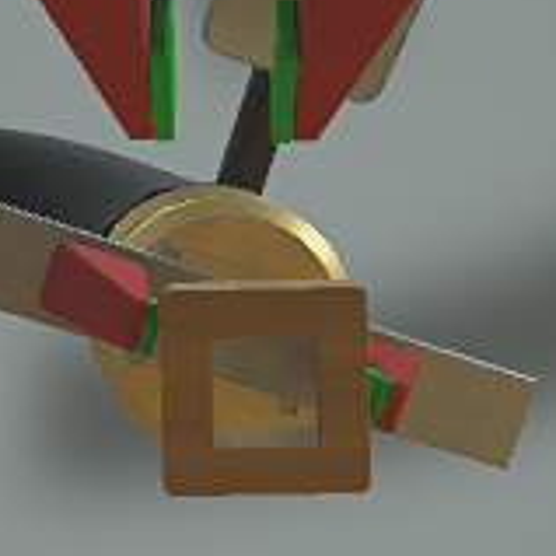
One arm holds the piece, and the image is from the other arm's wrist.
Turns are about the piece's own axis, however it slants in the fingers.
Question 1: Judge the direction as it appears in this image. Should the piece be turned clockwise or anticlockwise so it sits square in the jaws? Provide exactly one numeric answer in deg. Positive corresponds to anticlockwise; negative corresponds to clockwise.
-20

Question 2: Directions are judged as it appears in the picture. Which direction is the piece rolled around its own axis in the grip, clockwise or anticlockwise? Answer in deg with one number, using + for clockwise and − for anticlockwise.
-20

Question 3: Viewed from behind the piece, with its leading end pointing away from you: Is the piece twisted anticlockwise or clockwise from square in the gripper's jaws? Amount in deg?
clockwise, 20°
